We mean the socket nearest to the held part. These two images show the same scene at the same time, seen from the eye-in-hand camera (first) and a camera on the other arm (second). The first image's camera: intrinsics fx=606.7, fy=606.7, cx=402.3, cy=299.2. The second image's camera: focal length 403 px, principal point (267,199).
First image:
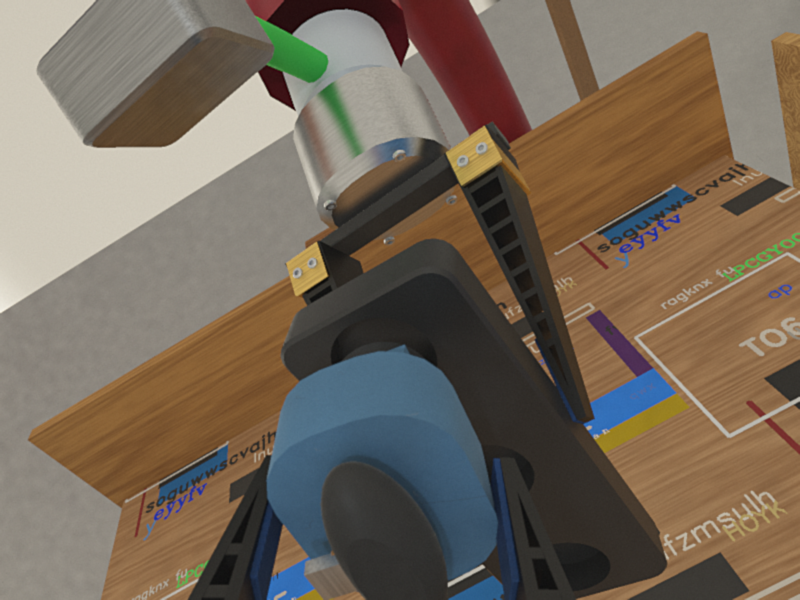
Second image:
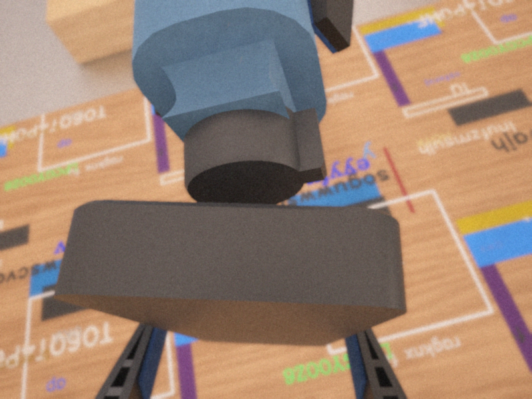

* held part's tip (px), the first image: (383,381)
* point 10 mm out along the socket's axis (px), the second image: (256,191)
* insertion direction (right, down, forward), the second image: [-0.04, 0.93, -0.38]
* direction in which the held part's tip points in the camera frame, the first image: [-0.04, -0.50, 0.87]
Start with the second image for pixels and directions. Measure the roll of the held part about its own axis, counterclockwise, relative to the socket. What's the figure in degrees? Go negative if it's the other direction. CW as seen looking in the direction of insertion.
-12
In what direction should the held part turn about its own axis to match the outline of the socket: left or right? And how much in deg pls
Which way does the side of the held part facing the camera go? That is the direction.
12° right
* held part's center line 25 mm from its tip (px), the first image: (385,448)
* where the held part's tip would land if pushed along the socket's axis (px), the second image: (243,234)
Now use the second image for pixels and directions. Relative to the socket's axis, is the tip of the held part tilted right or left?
right
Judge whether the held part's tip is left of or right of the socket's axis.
left
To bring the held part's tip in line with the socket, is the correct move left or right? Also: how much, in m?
0.0021 m right
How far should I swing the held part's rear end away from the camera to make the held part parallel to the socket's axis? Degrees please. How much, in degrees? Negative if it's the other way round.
-1
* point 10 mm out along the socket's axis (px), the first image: (379,385)
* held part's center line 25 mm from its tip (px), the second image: (238,94)
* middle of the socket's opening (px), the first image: (383,361)
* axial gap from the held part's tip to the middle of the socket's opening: 0.0103 m
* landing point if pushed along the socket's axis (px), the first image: (387,356)
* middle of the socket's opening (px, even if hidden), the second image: (253,235)
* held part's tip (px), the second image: (246,188)
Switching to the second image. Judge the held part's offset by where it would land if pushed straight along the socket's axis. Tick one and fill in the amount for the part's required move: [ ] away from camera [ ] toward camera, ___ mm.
Away from camera, 0.7 mm
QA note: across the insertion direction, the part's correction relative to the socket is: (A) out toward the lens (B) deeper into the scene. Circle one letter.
B
